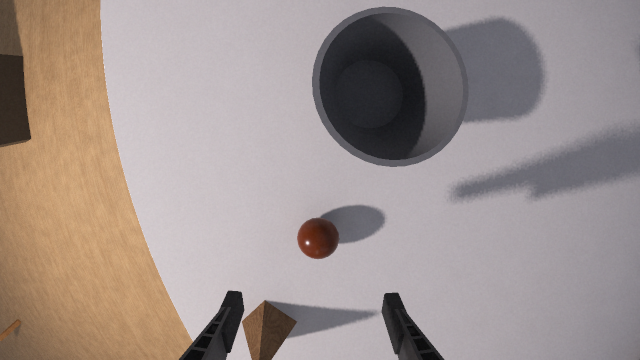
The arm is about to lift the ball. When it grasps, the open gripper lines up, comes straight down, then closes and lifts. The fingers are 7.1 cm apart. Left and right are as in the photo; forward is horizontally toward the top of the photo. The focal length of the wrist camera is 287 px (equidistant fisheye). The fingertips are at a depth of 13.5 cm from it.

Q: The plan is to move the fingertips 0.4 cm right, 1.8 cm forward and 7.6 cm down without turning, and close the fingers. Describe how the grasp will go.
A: It slips out as the fingers close.

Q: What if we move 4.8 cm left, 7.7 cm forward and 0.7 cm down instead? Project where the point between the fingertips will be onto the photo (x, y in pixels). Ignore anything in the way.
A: [205, 148]

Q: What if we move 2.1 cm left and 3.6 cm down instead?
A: [278, 268]
